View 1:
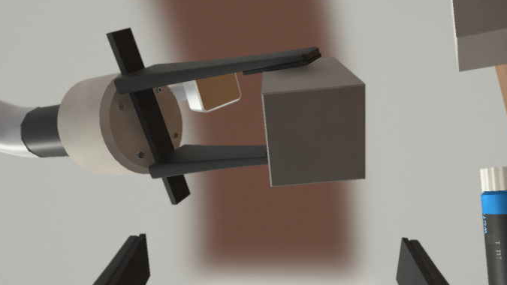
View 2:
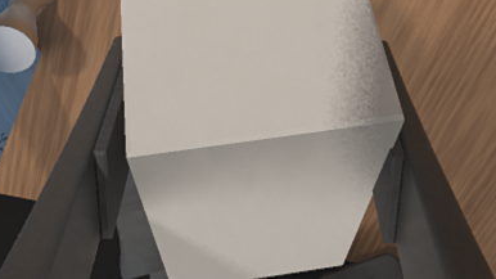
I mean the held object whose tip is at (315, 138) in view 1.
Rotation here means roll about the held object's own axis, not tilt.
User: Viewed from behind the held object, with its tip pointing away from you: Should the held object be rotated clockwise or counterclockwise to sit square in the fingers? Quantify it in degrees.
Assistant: Clockwise, 9 degrees
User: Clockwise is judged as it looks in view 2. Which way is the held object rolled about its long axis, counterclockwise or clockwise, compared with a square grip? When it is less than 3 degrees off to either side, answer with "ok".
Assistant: Counterclockwise
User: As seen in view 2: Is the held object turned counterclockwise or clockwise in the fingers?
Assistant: Counterclockwise
